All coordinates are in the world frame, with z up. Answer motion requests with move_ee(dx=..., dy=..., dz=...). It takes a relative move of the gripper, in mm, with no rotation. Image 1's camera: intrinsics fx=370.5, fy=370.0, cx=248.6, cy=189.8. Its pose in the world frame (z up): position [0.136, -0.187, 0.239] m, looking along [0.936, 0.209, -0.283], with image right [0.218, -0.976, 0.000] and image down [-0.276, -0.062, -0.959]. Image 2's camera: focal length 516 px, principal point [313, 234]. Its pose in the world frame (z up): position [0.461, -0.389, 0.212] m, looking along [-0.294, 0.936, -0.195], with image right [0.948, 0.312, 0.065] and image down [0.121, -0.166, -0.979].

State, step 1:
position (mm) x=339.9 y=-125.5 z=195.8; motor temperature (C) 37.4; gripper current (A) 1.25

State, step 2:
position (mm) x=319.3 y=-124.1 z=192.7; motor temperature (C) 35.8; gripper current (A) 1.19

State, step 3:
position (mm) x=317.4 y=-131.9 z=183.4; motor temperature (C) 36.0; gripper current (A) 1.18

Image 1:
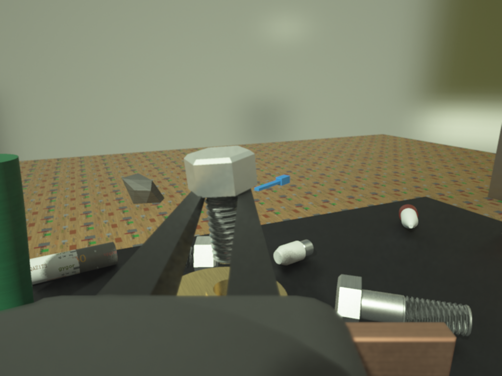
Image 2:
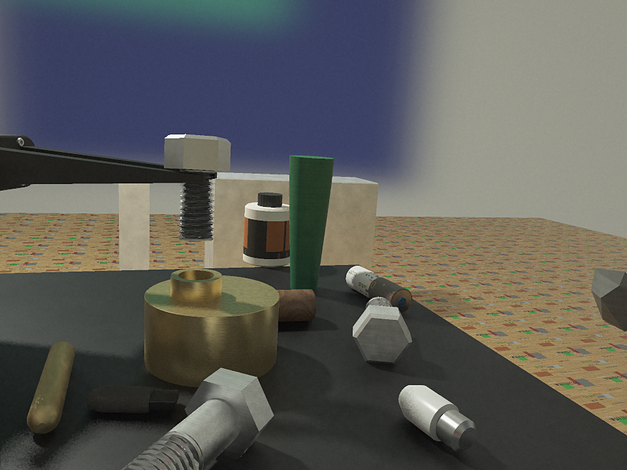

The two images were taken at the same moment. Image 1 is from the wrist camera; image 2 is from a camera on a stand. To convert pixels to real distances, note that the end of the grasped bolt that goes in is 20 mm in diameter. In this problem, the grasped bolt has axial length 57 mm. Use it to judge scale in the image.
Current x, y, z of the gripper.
x=317.4 y=-131.9 z=183.4
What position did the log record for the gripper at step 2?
x=319.3 y=-124.1 z=192.7
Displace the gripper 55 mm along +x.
move_ee(dx=55.0, dy=0.0, dz=0.0)
